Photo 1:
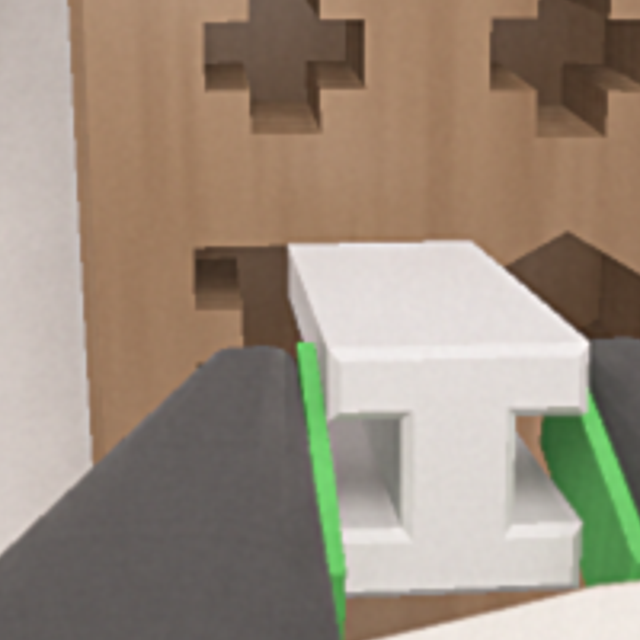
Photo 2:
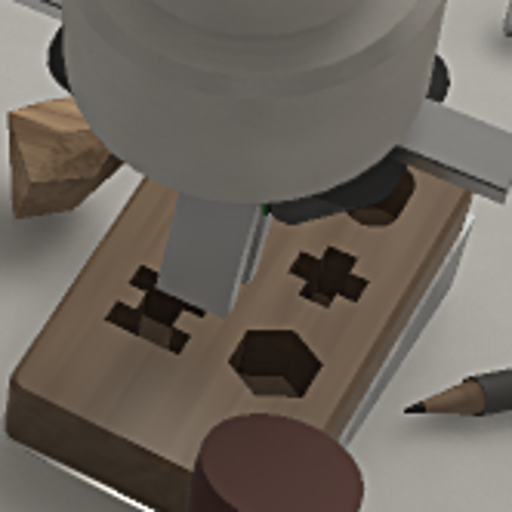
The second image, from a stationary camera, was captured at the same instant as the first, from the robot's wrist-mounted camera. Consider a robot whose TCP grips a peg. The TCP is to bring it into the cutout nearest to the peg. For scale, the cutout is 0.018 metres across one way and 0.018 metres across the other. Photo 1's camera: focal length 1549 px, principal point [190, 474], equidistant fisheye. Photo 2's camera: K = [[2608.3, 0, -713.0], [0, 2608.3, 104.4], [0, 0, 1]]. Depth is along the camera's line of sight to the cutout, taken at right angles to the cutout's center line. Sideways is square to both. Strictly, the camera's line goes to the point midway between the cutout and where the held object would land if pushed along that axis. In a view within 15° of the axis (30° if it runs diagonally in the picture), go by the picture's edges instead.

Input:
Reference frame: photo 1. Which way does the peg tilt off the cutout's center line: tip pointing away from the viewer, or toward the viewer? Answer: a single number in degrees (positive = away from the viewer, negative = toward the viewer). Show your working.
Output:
If it were straight, the peg would be seen about 19° from end-on
It's seen about 13° from end-on
Its rear end leans 19 - 13 = 6° toward the viewer, so its tip points away from the viewer
Answer: 6
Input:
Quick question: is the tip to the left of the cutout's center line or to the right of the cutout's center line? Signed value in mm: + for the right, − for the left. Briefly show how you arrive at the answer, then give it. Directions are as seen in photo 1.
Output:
Tip at [380, 331], cutout at [288, 334]
Gap along the axis ≈ 11.8 mm
Pushed straight in, it lands at [366, 293]
Its miss has a component of 85.9 px to the right
Scale that way ≈ 10.29 px/mm
Offset = 85.9 / 10.29 = 8.3 mm
Answer: 8.3
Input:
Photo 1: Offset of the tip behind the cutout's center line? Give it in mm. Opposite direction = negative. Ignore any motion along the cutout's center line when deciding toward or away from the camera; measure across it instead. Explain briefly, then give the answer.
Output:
Photo 1: tip at [380, 331], cutout at [288, 334]
Photo 2: tip at [205, 282], cutout at [159, 309]
Let g be the gap along the axis, d the offset away from photo 1's camera, and s the offset to the right in photo 1
s ≈ 8.3 mm
In photo 1 it looks 1.2 mm out along the axis: 0.31 g + 0.95 d - 0.08 s = 1.2
In photo 2 it looks 7.9 mm out along the axis: 0.56 g - 0.82 d - 0.04 s = 7.9
Solving: g = 11.9 mm, d = -1.9 mm
Answer: -1.9
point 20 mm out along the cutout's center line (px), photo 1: [301, 407]
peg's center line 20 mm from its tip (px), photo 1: [408, 383]
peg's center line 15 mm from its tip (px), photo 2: [217, 238]
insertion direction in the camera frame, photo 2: [0.15, 0.62, 0.77]
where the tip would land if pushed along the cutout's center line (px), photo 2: [199, 311]
